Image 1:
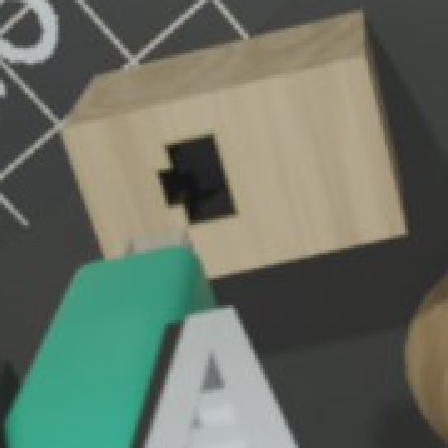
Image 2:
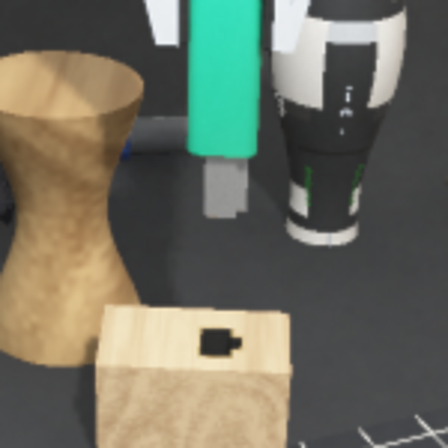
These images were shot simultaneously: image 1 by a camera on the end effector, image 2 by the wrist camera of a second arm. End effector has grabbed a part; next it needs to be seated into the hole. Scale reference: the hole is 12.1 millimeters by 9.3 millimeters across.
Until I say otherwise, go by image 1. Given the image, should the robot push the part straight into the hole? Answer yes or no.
Yes. It's lined up and straight, so slide it straight in.
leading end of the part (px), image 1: [173, 275]
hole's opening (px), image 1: [201, 180]
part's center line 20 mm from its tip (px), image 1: [151, 351]
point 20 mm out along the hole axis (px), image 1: [186, 231]
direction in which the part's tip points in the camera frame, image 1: [0.00, -0.48, 0.88]
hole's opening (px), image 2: [216, 342]
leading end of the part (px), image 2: [220, 205]
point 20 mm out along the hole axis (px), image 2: [218, 264]
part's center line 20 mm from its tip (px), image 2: [223, 116]
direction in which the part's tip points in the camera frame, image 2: [-0.07, 0.79, 0.61]
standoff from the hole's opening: 34.2 mm
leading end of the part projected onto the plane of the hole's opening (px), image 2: [215, 342]
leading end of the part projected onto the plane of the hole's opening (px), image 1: [201, 180]
